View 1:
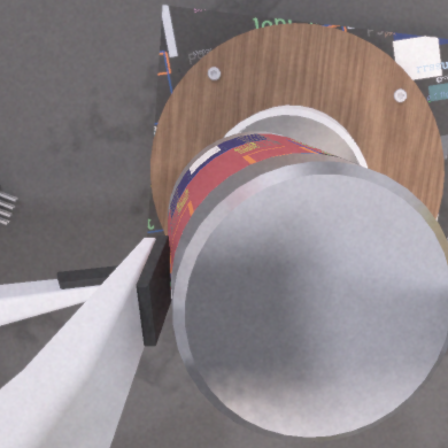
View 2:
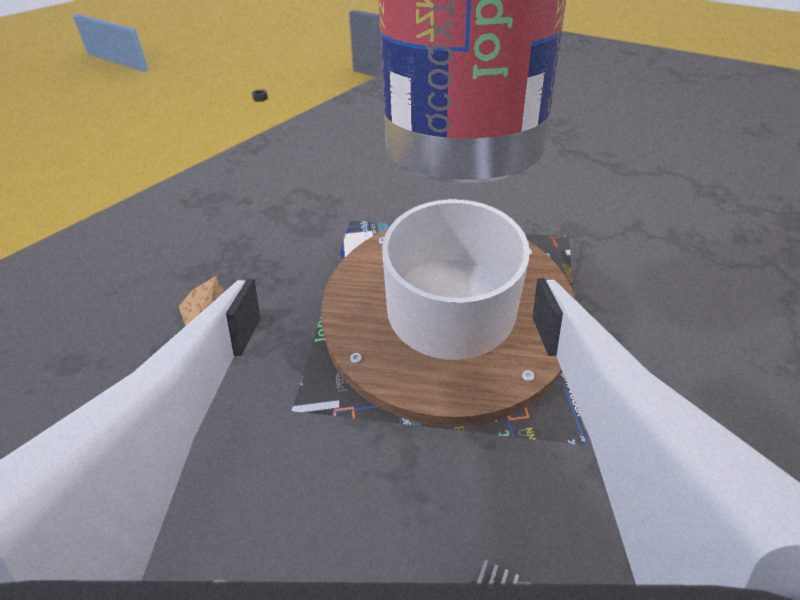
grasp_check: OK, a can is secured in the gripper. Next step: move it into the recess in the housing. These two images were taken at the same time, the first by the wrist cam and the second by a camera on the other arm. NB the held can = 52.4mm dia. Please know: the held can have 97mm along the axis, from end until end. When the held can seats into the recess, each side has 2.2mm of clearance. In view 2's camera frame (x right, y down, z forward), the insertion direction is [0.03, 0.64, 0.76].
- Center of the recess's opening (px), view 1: [287, 194]
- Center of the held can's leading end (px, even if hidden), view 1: [256, 219]
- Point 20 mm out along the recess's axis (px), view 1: [285, 202]
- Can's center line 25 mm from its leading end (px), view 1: [267, 235]
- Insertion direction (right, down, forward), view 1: [0.01, -0.23, 0.97]
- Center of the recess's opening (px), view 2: [455, 246]
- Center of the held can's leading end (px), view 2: [464, 150]
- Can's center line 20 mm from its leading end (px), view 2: [466, 89]
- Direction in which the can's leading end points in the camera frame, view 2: [0.03, 0.78, 0.62]
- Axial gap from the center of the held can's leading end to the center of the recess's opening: 52 mm
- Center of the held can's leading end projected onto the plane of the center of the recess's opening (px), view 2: [456, 258]
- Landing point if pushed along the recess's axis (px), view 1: [267, 195]
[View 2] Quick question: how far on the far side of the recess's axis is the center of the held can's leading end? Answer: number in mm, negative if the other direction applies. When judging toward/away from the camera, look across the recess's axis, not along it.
-7
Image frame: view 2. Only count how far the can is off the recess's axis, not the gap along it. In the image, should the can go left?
Yes
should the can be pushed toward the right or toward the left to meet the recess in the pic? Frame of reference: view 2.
toward the left
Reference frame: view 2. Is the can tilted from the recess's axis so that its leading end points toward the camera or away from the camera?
Toward
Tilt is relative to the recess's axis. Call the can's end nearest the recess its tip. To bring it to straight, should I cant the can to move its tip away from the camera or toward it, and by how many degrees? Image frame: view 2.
Tip away from the camera, 11°
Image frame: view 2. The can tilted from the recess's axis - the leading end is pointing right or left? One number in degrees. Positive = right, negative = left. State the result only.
1
